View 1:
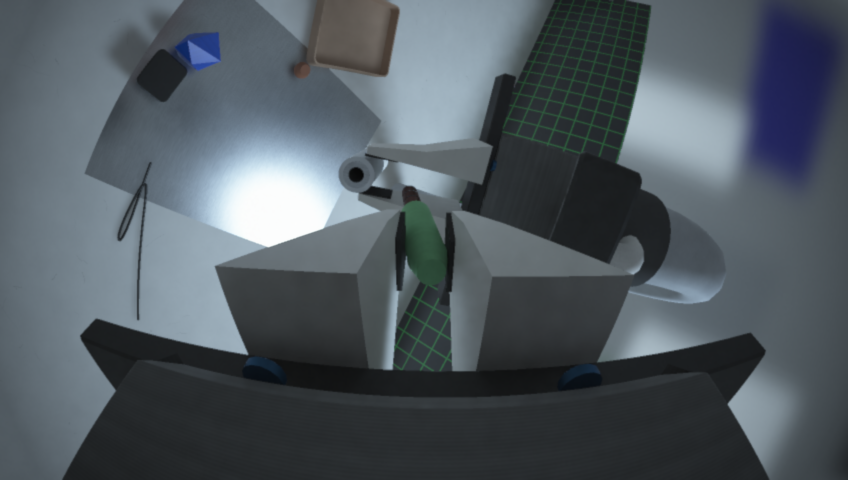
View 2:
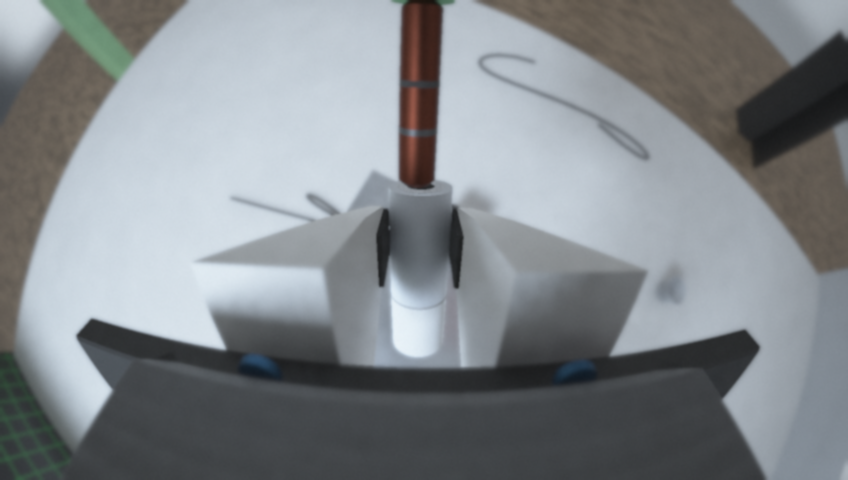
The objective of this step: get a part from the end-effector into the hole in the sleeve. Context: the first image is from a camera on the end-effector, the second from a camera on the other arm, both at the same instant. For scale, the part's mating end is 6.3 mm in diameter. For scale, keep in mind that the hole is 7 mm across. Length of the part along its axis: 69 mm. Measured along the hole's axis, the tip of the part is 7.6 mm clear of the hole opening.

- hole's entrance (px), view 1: (356, 174)
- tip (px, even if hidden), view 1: (409, 192)
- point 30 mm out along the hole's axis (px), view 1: (338, 190)
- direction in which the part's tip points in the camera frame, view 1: [-0.11, -0.38, 0.92]
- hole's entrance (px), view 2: (420, 186)
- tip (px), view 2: (416, 182)
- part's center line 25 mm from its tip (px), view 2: (421, 32)
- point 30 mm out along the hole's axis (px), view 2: (423, 63)
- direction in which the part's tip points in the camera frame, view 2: [-0.04, 0.84, 0.54]
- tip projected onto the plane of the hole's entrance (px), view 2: (415, 223)
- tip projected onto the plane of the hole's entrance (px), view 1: (410, 188)
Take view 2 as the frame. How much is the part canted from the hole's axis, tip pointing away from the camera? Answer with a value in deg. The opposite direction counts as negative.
7
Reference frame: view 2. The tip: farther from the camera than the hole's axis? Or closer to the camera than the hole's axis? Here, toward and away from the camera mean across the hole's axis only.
closer
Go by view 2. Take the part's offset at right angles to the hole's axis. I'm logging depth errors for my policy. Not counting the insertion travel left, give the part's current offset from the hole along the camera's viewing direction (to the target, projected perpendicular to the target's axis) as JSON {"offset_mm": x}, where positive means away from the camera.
{"offset_mm": -24.2}
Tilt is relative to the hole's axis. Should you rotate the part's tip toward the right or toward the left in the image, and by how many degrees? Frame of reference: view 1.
Toward the right, 7°
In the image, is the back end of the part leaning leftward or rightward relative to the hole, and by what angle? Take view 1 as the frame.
Rightward, 7°
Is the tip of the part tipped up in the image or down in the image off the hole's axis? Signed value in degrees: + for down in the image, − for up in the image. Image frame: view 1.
-1
